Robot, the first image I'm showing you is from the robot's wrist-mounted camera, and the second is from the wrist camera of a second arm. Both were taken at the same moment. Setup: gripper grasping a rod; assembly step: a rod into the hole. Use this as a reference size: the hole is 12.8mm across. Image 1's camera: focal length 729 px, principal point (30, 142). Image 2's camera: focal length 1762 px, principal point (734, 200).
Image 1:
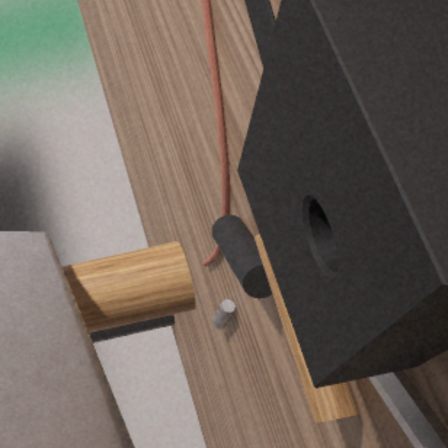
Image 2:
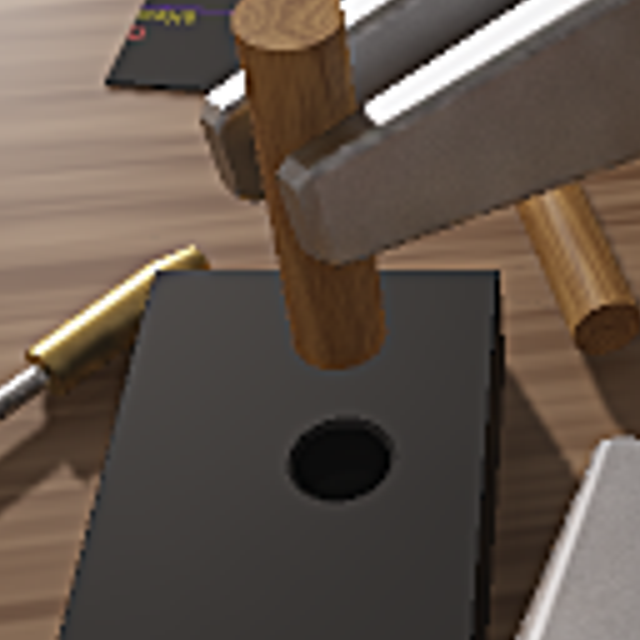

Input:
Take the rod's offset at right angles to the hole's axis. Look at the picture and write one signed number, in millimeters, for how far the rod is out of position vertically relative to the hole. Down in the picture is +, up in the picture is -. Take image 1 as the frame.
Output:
+1.6 mm
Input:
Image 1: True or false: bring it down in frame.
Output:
False
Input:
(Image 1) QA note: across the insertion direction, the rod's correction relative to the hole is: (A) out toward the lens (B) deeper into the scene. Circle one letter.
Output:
B
